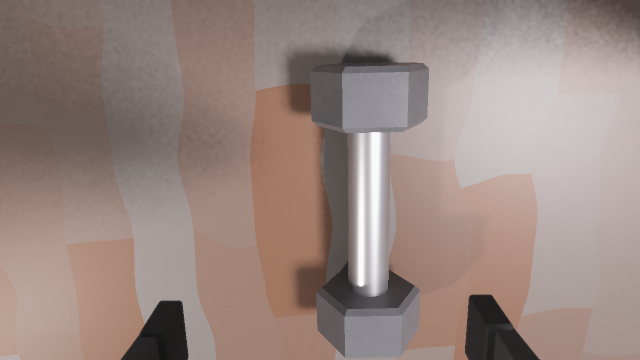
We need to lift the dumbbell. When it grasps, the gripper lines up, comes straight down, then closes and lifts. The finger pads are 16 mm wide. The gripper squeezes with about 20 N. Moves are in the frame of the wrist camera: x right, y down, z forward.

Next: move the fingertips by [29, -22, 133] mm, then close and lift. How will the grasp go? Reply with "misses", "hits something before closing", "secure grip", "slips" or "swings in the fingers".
slips
